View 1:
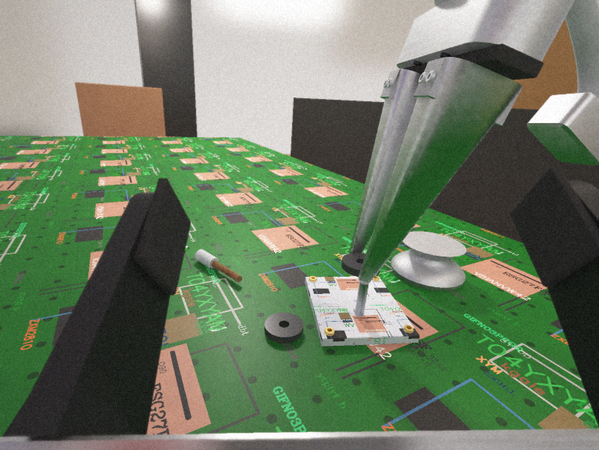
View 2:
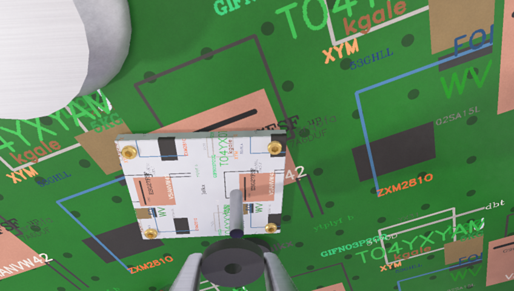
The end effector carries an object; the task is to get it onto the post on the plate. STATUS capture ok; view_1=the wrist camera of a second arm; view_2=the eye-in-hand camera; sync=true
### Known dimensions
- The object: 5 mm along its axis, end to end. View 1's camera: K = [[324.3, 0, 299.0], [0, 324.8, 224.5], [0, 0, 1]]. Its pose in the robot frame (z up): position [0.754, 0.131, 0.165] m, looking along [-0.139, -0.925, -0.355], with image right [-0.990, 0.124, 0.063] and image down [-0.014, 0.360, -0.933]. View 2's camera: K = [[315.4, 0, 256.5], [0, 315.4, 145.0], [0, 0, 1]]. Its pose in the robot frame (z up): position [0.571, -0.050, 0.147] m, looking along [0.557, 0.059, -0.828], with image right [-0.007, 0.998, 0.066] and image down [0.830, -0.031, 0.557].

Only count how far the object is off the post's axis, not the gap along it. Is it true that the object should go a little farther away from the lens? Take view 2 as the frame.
No

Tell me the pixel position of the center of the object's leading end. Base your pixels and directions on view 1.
(360, 268)

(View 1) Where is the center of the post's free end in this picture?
(364, 282)

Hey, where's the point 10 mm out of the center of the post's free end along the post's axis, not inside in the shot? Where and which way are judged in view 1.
(366, 269)

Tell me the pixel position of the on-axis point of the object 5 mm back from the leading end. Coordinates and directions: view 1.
(361, 261)

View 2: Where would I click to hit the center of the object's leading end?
(233, 257)

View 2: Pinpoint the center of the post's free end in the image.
(236, 233)

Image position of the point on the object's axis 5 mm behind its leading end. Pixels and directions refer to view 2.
(233, 268)

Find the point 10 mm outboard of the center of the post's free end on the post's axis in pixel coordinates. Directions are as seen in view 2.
(237, 252)

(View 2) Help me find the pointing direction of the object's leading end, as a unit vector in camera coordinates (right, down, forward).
[-0.07, -0.56, 0.83]

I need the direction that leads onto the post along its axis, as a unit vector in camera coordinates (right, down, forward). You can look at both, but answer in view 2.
[-0.07, -0.56, 0.83]

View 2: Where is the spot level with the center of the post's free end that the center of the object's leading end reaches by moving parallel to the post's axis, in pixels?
(233, 239)

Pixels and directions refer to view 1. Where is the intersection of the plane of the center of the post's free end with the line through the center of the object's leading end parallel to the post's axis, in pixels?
(358, 281)
